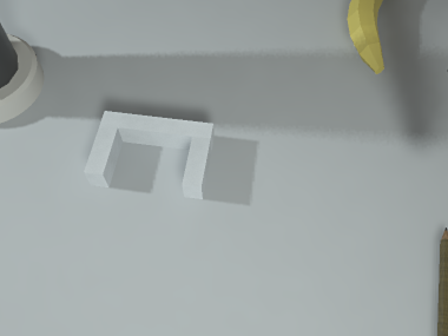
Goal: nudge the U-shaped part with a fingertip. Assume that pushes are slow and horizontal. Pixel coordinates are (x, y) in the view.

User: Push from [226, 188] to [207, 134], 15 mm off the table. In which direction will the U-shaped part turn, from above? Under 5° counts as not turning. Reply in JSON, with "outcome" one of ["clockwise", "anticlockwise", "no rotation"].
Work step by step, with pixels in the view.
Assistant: In the view, it goes mostly up.
The center of mass is at [154, 146]. Projected to the push's height, it's at [153, 142].
The push's line passes right of the center of mass.
Pushing up, right of the center of mass, turns it counterclockwise.
Answer: {"outcome": "anticlockwise"}
